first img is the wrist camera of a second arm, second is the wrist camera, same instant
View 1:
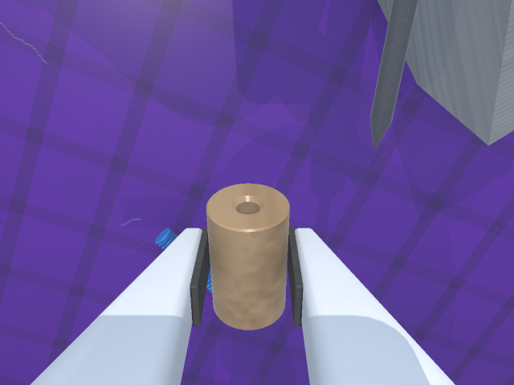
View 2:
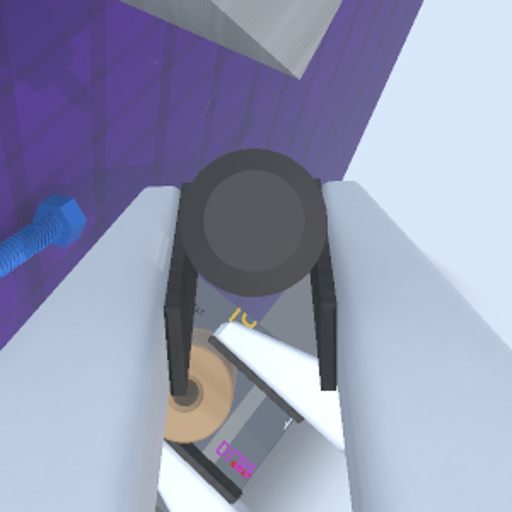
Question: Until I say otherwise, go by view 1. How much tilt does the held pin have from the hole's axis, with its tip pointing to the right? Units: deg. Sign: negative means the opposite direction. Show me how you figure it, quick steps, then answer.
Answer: Tip at (374, 148)
20 mm back along its center line: (393, 56)
If it were straight, that would be at (389, 56)
The difference has a component of 4.9 px to the right
At about 5.27 px/mm, that's 4.9 / 5.27 = 0.9 mm
Its back end leans asin(0.9 / 20) = 3° that way, so its tip points to the left
So: -3
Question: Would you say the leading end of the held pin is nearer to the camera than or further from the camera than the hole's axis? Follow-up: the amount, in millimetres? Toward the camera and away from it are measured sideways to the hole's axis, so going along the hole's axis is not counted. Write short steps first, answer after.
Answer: Tip at (374, 148), hole at (248, 204)
Gap along the axis ≈ 9.7 mm
Pushed straight in, it lands at (369, 185)
Its miss has a component of 28.1 px further from the camera
Scale that way ≈ 2.47 px/mm
Offset = 28.1 / 2.47 = 11.4 mm
So: 11.4 mm further
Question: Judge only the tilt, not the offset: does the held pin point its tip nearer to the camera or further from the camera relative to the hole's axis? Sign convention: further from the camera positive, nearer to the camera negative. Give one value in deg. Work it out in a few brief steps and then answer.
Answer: Tip at (374, 148)
20 mm back along its center line: (393, 56)
If it were straight, that would be at (389, 56)
The difference has a component of 0.9 px further from the camera
At about 1.63 px/mm, that's 0.9 / 1.63 = 0.6 mm
Its back end leans asin(0.6 / 20) = 2° that way, so its tip points nearer to the camera
So: -2
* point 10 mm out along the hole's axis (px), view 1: (247, 164)
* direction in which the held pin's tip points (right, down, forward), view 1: [-0.05, 0.85, 0.53]
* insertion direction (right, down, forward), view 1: [0.00, 0.84, 0.55]
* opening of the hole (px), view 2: (184, 393)
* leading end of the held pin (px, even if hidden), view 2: (249, 253)
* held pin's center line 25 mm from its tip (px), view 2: (250, 249)
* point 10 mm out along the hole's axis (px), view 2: (180, 402)
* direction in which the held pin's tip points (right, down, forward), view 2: [-0.03, 0.18, 0.98]
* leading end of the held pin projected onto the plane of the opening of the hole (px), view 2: (250, 252)
